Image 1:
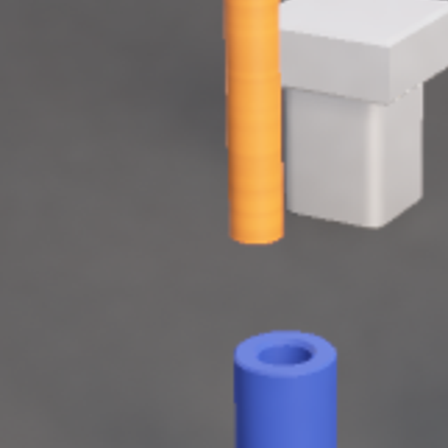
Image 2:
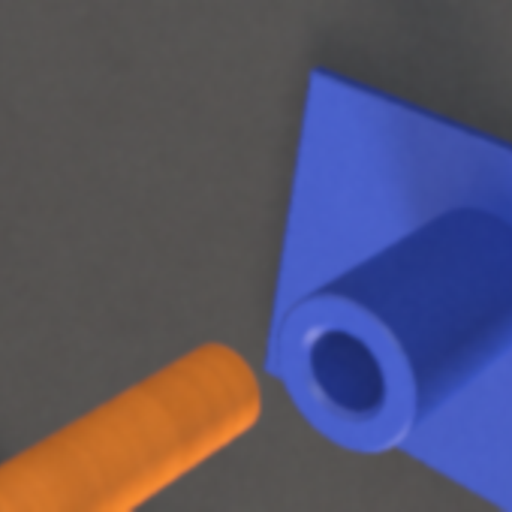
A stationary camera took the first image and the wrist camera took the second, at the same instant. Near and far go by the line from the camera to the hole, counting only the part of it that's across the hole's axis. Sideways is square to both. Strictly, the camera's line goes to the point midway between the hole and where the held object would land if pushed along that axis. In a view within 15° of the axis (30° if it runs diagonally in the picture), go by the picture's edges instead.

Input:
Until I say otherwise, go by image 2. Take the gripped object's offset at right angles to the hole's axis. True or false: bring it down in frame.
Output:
True
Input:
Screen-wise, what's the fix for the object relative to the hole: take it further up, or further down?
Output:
Take it further down on the screen.
